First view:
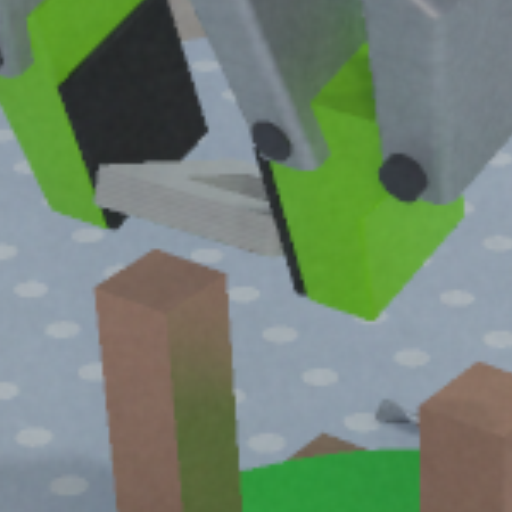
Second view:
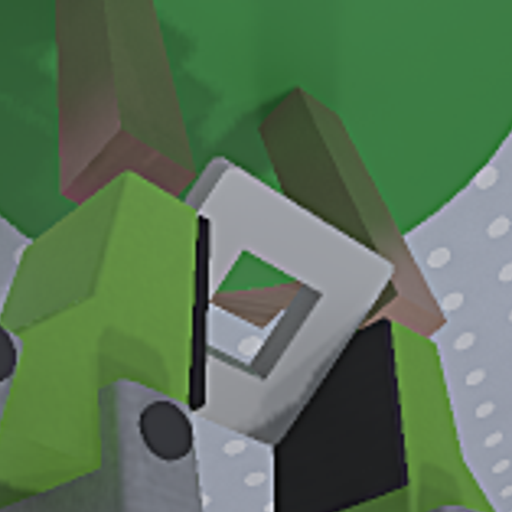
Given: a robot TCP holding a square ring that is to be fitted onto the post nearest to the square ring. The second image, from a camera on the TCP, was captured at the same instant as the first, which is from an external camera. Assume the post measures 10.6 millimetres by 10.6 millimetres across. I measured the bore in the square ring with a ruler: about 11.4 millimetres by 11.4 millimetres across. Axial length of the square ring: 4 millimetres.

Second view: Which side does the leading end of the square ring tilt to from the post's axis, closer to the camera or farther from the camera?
farther
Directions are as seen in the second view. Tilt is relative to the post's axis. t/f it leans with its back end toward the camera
true
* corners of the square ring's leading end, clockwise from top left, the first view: (88, 203), (229, 194), (405, 245), (269, 258)
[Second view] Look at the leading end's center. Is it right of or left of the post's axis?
right
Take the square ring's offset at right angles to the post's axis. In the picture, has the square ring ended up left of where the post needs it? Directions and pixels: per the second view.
No
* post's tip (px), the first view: (160, 280)
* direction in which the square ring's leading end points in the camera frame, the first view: [-0.15, 0.92, 0.36]
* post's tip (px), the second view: (129, 185)
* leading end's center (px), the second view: (238, 302)
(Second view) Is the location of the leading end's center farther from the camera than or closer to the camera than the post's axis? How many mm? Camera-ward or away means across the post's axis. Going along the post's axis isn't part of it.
10 mm farther
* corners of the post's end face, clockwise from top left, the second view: (120, 128), (197, 175), (136, 237), (61, 194)
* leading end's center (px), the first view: (248, 224)
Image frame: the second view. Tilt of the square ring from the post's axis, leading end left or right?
left
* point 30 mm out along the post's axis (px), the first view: (138, 29)
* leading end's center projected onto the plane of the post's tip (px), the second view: (221, 238)
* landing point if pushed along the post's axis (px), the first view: (254, 313)
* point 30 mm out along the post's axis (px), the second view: (162, 392)
